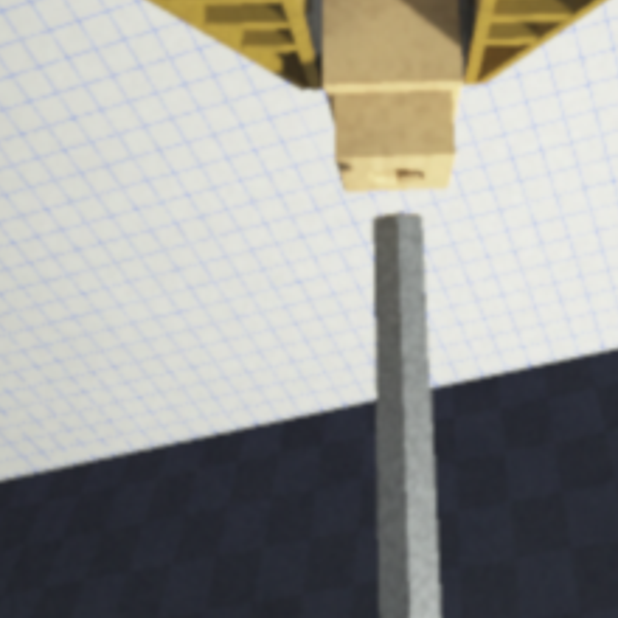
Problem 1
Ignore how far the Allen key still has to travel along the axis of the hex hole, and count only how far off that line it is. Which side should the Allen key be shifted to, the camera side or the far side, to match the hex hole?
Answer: The far side, 10.0 mm.

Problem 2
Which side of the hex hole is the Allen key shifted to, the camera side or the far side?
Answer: The camera side, 10.0 mm.

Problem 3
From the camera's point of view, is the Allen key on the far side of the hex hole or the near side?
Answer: The near side
